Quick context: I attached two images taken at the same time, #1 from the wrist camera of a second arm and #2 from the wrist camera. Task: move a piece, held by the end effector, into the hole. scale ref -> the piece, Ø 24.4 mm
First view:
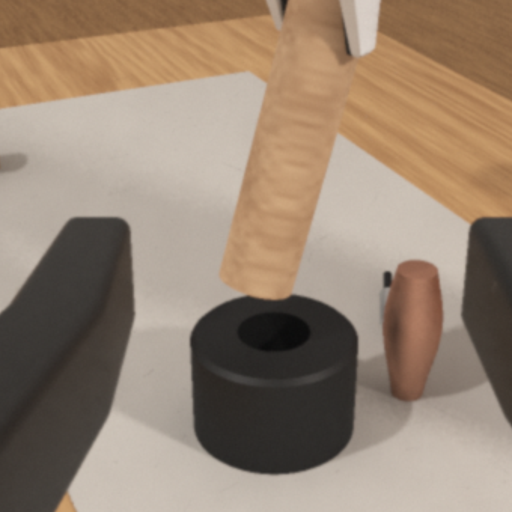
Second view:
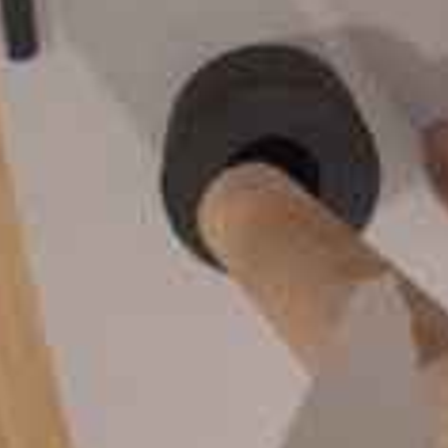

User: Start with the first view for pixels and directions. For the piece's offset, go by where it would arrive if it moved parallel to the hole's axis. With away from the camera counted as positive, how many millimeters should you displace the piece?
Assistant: 2 mm
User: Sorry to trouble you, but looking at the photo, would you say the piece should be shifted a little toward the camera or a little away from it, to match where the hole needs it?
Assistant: away
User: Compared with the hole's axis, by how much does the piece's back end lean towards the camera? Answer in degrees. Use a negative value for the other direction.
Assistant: -8
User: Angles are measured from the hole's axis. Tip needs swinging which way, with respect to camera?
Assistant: Away from the camera.
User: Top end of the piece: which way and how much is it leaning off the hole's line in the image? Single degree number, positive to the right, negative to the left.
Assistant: 14°
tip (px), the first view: [255, 282]
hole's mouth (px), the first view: [273, 331]
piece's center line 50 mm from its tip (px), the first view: [295, 134]
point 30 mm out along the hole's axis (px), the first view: [274, 252]
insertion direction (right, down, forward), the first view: [0.00, 0.86, 0.50]
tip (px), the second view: [249, 214]
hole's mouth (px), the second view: [272, 181]
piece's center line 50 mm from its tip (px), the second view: [333, 299]
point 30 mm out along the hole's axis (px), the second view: [280, 229]
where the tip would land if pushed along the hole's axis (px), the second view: [246, 182]
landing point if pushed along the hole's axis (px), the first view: [255, 335]
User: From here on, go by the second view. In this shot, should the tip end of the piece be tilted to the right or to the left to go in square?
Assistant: It should be tilted to the right.
